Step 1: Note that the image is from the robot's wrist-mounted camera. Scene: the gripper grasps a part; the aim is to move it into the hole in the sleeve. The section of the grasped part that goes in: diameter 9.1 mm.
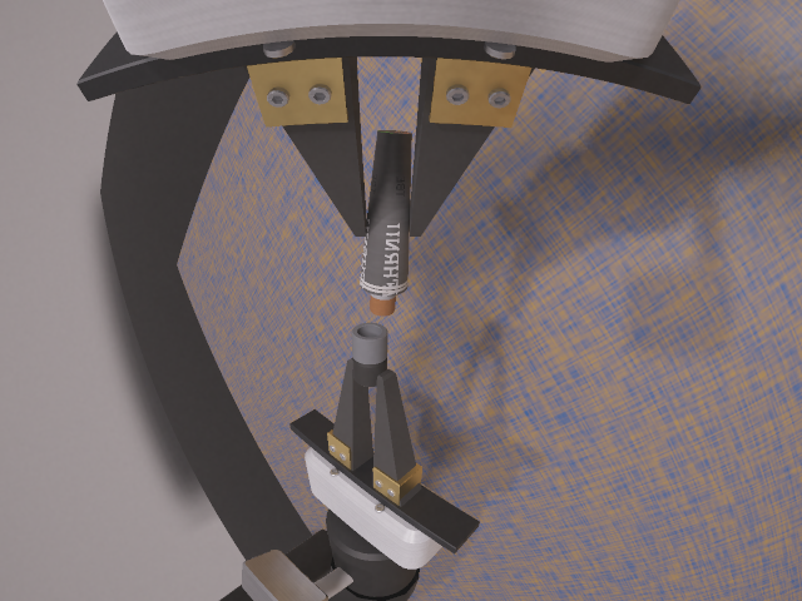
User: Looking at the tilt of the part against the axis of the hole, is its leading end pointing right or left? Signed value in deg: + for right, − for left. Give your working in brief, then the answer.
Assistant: Leading end at [382, 309]
50 mm back along its center line: [391, 170]
If it were straight, that would be at [384, 168]
The difference has a component of 7.1 px right
At about 3.21 px/mm, that's 7.1 / 3.21 = 2.2 mm
Its tail end leans asin(2.2 / 50) = 3° that way, so its leading end points left
So: -3
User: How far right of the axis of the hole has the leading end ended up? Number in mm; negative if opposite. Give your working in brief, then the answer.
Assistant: Leading end at [382, 309], hole at [369, 330]
Gap along the axis ≈ 14.2 mm
Pushed straight in, it lands at [381, 343]
Its miss has a component of 12.2 px right
Scale that way ≈ 2.59 px/mm
Offset = 12.2 / 2.59 = 4.7 mm
So: 4.7
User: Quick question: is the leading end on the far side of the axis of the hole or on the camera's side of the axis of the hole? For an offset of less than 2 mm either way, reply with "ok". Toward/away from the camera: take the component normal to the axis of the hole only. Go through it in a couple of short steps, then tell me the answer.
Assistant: Leading end at [382, 309], hole at [369, 330]
Gap along the axis ≈ 14.2 mm
Pushed straight in, it lands at [381, 343]
Its miss has a component of 12.3 px towards the camera
Scale that way ≈ 1.34 px/mm
Offset = 12.3 / 1.34 = 9.2 mm
So: Camera's side
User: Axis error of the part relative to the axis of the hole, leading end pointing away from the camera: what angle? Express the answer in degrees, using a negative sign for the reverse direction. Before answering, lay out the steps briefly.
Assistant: If it were straight, the part would be seen about 63° from end-on
It's seen about 59° from end-on
Its tail end leans 63 - 59 = 4° towards the camera, so its leading end points away from the camera
So: 4
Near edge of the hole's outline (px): [369, 337]
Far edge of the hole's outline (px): [369, 324]
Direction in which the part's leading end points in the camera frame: [-0.08, 0.87, 0.50]
